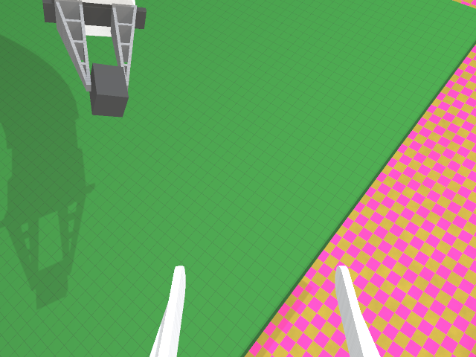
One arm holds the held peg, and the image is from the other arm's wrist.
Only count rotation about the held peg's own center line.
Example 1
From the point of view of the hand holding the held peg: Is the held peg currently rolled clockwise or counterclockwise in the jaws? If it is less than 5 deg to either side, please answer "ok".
Counterclockwise
